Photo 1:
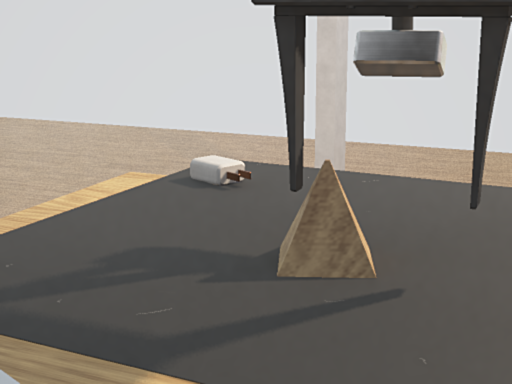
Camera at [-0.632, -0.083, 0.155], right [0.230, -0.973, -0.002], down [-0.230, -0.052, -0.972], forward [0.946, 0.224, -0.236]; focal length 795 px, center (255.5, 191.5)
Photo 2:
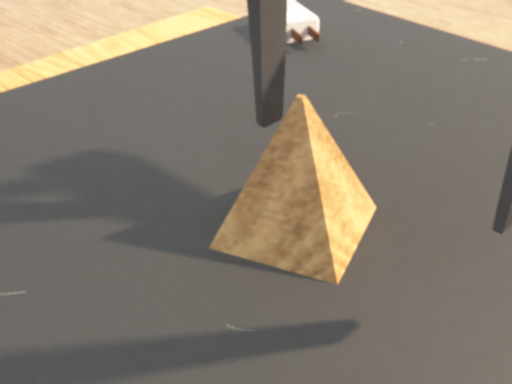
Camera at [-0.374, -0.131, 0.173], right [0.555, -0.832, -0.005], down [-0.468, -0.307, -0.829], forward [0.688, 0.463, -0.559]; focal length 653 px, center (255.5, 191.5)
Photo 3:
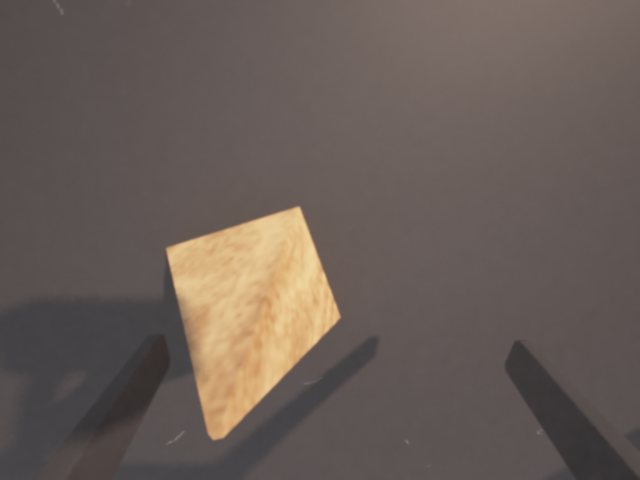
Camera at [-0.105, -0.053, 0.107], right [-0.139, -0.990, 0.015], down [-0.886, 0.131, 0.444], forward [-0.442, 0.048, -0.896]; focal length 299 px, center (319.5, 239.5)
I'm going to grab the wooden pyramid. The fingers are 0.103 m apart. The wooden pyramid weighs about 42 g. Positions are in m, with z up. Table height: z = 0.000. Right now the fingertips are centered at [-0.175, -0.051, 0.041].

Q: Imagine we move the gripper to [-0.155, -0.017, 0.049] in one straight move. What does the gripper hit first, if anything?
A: Nothing

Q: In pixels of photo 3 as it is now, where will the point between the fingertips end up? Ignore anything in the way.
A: [203, 330]

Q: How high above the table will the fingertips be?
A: 0.049 m
